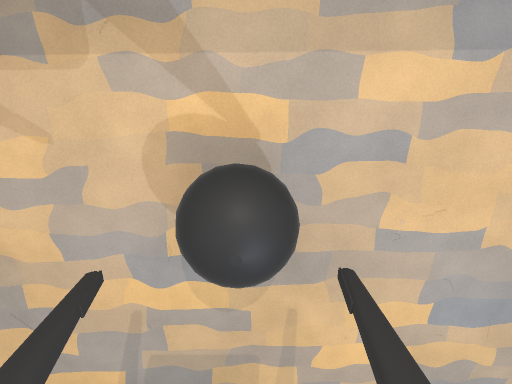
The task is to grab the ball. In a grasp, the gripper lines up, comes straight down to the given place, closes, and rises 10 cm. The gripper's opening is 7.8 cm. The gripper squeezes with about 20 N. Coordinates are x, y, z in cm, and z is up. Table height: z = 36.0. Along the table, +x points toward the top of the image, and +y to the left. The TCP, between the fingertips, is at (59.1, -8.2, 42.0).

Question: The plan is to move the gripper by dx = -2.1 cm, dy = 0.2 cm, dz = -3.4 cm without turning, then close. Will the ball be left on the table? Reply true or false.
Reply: true

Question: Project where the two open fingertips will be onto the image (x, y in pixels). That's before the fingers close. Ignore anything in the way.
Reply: (133, 266) and (311, 264)

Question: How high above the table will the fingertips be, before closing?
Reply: 2.6 cm
